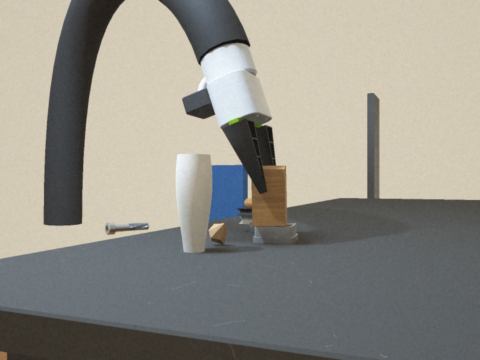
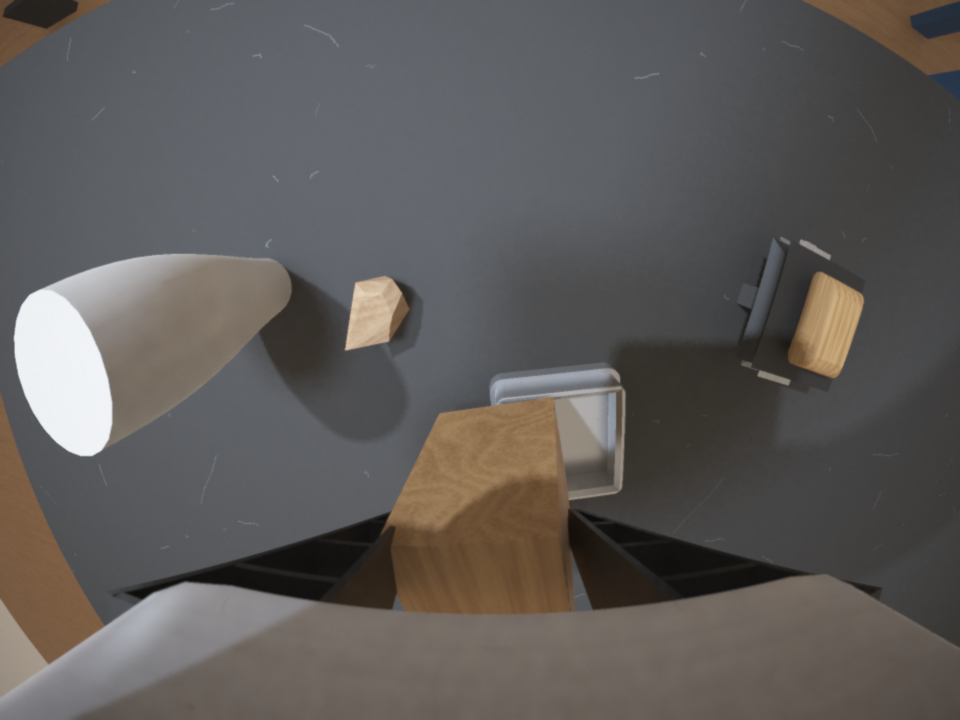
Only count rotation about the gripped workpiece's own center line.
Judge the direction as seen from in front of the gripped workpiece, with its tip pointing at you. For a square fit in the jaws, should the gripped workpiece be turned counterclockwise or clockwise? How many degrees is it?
Counterclockwise, 13°

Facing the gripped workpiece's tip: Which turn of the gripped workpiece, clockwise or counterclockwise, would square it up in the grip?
Counterclockwise

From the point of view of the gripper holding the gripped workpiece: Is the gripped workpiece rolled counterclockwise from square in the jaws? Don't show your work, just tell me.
Yes
